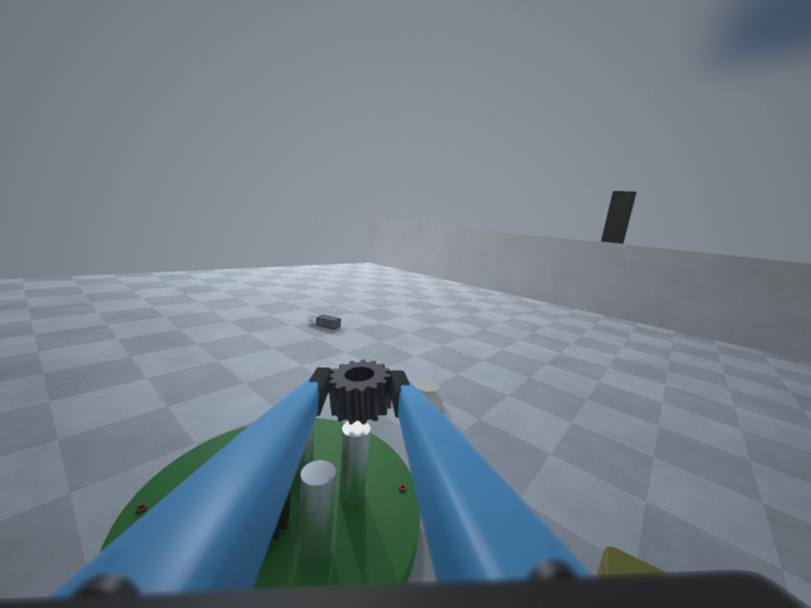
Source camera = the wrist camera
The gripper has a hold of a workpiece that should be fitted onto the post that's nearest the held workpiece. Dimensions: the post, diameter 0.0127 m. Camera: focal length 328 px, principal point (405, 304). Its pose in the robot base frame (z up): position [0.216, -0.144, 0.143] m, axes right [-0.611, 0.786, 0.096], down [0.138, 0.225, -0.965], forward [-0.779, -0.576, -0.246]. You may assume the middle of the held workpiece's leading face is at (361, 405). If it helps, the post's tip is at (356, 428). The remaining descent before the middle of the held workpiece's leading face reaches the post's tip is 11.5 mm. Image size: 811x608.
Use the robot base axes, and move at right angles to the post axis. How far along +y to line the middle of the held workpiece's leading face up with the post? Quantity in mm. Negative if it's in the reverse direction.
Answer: -0.7
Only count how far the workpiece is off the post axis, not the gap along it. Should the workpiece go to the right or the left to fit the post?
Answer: It should go to the left.
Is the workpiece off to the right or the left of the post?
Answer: It's off to the right.
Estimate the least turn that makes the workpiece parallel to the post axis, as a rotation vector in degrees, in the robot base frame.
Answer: [-3, -6, 0]
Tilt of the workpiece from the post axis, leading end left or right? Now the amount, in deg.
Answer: 6 deg right
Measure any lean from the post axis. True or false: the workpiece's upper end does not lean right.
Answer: true
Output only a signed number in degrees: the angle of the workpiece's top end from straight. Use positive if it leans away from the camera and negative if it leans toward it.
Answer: -2
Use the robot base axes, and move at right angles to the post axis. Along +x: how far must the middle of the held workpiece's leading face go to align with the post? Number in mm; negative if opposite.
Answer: 1.3
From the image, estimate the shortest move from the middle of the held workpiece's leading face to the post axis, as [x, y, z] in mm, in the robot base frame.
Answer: [1.3, -0.7, 0.0]
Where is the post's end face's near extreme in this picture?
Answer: (355, 437)
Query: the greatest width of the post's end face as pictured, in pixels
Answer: 28
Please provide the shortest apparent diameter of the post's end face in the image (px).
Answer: 17
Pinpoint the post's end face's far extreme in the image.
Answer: (357, 420)
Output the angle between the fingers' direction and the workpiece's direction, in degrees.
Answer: 75
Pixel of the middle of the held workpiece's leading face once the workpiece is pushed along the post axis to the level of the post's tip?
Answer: (359, 427)
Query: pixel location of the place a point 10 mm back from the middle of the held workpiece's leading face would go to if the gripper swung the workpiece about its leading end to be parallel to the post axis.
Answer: (362, 385)
